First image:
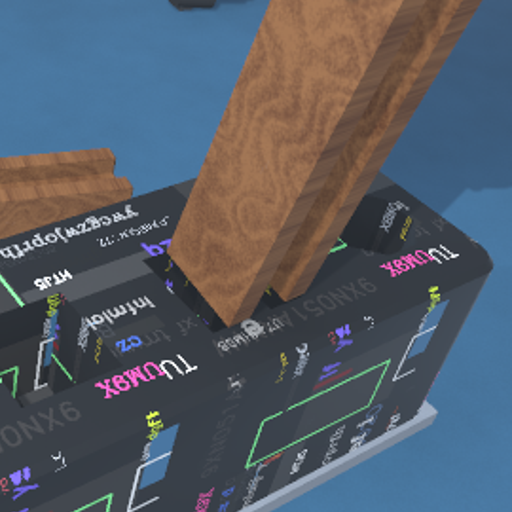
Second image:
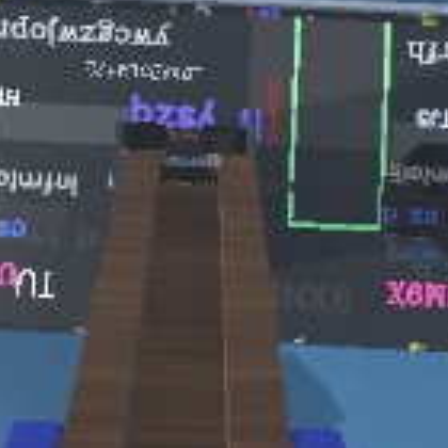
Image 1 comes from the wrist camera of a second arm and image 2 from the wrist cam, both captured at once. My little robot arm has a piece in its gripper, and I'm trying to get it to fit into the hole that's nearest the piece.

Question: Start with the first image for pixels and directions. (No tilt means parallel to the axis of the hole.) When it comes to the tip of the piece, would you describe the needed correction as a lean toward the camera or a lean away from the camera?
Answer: Toward
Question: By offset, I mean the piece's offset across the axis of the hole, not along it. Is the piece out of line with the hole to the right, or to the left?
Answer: right
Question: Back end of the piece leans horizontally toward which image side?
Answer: Right
